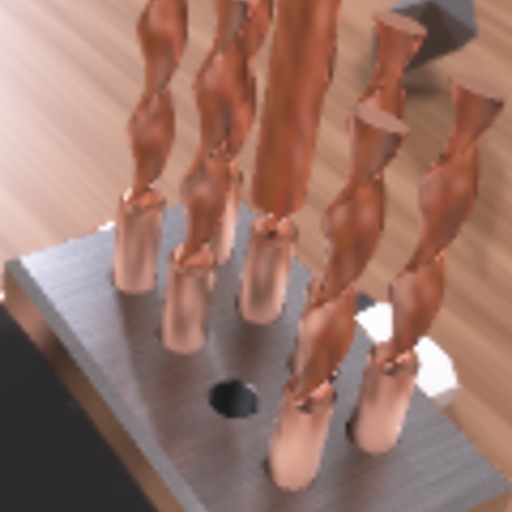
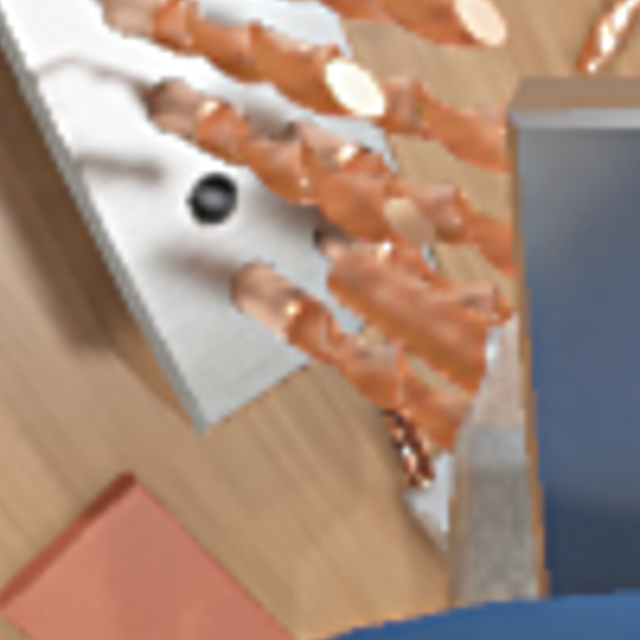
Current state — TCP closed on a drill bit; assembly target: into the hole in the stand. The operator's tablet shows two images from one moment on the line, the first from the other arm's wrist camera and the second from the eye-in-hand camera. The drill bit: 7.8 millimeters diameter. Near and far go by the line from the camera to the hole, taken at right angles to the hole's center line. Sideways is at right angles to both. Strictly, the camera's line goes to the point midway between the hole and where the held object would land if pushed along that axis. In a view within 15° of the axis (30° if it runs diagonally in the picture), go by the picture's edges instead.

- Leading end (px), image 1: (276, 201)
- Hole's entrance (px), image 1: (233, 398)
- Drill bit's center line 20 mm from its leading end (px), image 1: (295, 87)
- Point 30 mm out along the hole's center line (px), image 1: (260, 263)
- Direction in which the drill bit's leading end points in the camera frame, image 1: [-0.01, 0.72, 0.69]
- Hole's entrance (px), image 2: (213, 199)
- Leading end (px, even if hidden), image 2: (351, 275)
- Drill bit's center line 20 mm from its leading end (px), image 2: (432, 327)
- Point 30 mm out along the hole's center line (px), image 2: (304, 254)
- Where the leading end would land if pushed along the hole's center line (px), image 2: (217, 197)
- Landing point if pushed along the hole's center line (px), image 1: (237, 396)
